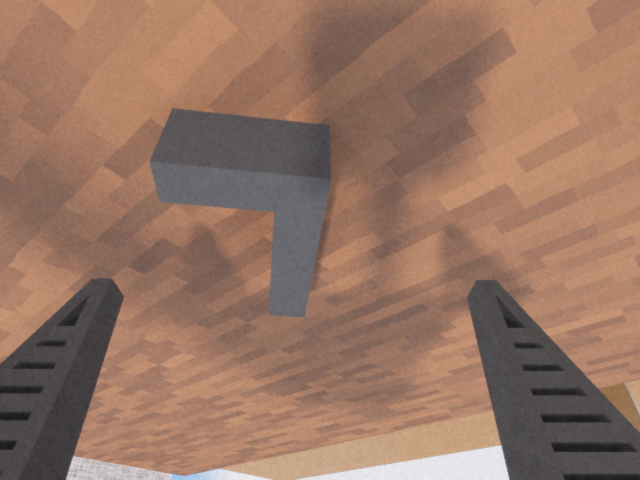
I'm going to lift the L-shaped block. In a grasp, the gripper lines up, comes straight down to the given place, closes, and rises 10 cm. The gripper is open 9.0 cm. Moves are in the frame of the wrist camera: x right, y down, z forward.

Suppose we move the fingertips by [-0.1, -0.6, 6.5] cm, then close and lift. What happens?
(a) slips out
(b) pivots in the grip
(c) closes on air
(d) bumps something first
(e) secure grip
e
